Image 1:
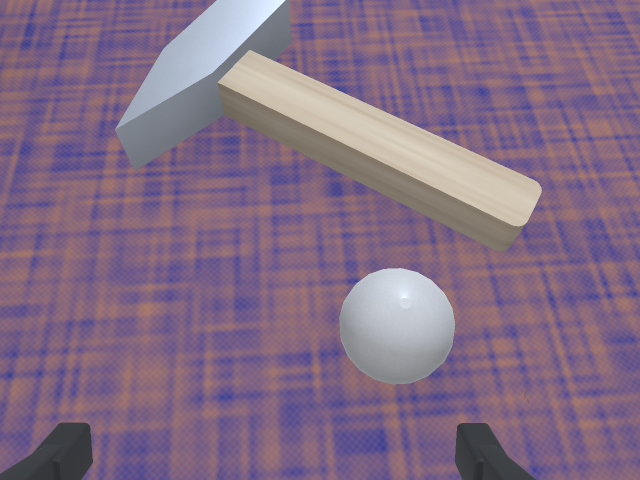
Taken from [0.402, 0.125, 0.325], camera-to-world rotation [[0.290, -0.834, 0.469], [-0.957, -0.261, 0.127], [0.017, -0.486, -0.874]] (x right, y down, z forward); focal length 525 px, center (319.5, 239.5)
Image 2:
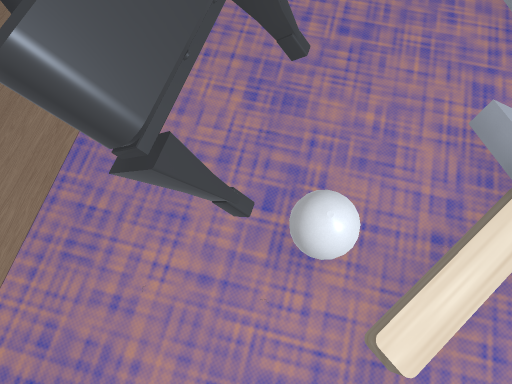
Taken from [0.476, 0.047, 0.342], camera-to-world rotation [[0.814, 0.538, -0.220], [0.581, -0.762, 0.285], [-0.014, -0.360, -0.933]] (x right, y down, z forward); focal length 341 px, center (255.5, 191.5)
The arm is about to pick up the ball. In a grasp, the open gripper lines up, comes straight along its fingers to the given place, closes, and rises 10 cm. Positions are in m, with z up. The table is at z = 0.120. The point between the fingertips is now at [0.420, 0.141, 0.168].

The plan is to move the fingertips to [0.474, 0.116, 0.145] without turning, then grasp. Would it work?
Yes

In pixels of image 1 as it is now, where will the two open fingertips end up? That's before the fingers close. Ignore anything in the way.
[251, 322] and [533, 323]

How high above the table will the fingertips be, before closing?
0.025 m

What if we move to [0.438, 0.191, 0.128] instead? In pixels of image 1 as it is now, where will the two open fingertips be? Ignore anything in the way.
[34, 369] and [306, 369]

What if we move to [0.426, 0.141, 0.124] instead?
[144, 445] and [428, 445]
